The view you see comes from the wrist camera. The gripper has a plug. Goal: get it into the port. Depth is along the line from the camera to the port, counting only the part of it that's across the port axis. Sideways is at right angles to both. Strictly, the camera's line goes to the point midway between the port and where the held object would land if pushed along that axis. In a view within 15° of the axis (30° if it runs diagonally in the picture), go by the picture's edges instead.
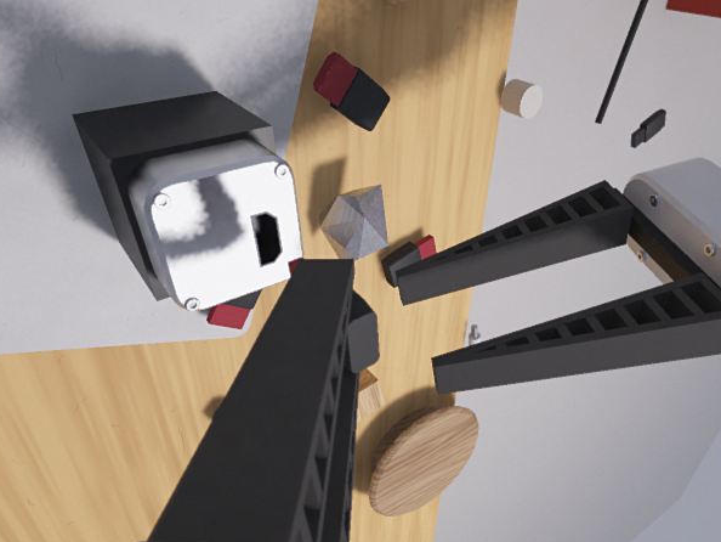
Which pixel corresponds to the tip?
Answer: (302, 281)
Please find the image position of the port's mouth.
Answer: (267, 238)
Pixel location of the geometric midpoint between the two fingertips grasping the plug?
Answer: (332, 300)
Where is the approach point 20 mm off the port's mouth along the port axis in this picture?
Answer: (293, 262)
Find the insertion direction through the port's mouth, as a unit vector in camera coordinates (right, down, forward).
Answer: [-0.60, -0.51, 0.62]
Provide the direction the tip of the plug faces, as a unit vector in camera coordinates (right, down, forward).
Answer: [-0.60, -0.53, 0.60]
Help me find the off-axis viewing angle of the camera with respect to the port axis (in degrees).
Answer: 35
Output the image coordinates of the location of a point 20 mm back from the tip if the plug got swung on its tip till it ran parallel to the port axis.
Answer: (333, 312)
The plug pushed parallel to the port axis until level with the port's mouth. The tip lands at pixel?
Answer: (259, 241)
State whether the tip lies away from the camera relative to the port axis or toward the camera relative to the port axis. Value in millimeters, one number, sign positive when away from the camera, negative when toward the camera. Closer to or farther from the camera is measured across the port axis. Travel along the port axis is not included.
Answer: -1.8
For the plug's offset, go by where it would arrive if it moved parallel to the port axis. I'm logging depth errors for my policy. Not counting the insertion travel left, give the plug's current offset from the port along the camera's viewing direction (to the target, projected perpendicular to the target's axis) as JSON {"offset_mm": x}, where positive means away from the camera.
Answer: {"offset_mm": -1.8}
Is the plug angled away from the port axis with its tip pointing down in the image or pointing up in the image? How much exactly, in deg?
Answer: 1 degree up
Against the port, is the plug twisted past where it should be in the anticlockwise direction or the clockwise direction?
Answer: anticlockwise
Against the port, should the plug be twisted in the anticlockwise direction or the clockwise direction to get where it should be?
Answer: clockwise
